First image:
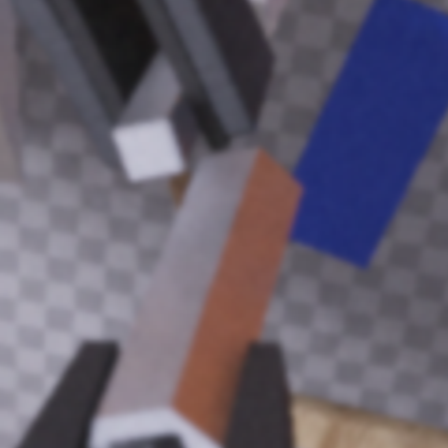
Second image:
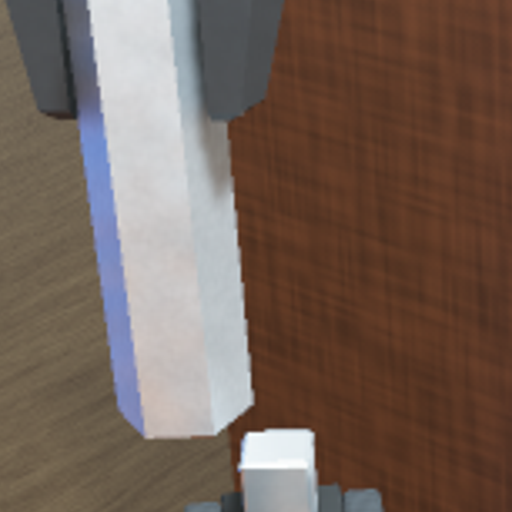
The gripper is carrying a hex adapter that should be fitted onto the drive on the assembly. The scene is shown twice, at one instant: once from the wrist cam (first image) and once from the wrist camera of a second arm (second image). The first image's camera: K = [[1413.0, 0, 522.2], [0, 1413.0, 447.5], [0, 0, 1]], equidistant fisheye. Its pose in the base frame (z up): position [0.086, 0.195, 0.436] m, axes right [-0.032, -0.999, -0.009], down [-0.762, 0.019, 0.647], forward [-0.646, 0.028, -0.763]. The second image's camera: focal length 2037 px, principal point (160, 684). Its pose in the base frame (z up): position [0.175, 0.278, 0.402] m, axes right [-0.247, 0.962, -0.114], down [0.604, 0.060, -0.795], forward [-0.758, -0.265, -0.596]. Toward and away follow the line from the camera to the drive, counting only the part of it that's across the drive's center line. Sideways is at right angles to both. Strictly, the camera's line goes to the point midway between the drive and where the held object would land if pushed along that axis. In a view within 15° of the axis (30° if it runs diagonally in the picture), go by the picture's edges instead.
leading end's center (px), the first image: (245, 196)
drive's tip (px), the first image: (147, 152)
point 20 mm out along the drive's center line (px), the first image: (98, 255)
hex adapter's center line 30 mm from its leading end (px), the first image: (187, 366)
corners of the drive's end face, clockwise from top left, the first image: (116, 135), (163, 125), (179, 170), (132, 179)
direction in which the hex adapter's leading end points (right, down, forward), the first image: [0.02, -0.65, 0.76]
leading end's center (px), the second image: (185, 409)
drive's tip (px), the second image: (276, 445)
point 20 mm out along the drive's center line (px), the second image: (258, 244)
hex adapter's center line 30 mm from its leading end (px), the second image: (150, 104)
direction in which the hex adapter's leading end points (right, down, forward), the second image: [0.11, 0.79, 0.60]
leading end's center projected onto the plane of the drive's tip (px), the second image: (185, 411)
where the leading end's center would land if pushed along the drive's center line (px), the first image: (246, 195)
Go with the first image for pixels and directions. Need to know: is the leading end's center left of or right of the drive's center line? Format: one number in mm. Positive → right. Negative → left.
11.4
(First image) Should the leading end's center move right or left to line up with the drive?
left
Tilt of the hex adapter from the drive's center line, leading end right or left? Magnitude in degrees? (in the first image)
0°
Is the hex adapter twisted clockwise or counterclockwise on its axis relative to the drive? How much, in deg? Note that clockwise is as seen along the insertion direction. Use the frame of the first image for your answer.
0°
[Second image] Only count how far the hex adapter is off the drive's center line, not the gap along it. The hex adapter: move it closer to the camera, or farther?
Closer
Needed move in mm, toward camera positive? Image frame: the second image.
8.2 mm
